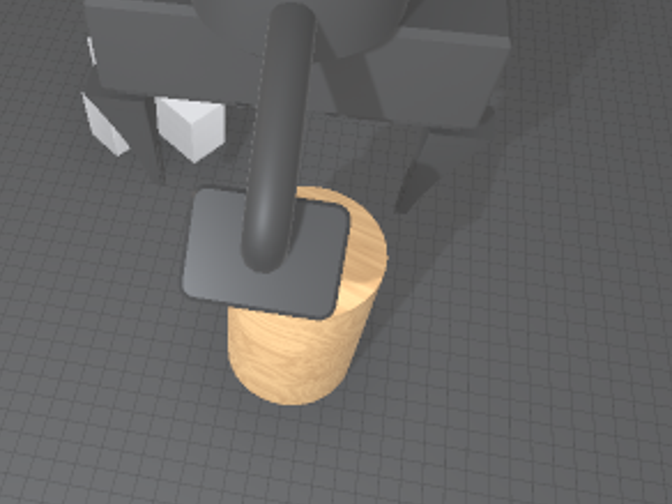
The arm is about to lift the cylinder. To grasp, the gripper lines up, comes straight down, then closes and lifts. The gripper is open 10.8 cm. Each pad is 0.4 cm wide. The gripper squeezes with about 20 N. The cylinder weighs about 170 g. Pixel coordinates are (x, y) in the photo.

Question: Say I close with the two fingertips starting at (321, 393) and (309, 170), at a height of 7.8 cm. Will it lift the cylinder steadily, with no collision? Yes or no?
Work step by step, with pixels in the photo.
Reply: Way in: clear.
The fingers overlap it by 1.1 cm from their tips.
Width at the pads: 6.3 cm
Once gripped, the pads press on it about 5° from head-on.
Weight: about 170 g
Center of mass: (297, 304), 0.4 cm horizontally from the middle of where it's gripped
The pads can hold that.
Answer: Yes
